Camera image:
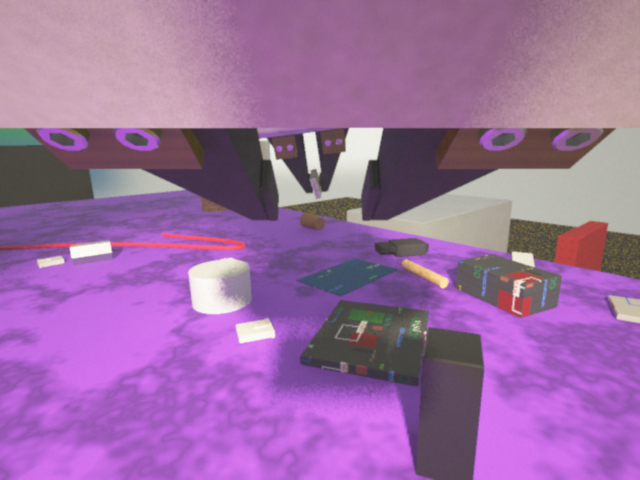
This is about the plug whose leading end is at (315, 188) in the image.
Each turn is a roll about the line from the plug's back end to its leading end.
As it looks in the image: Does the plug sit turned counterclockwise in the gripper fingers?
yes
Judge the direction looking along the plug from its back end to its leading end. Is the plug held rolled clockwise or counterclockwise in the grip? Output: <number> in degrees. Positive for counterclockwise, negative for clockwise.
-9
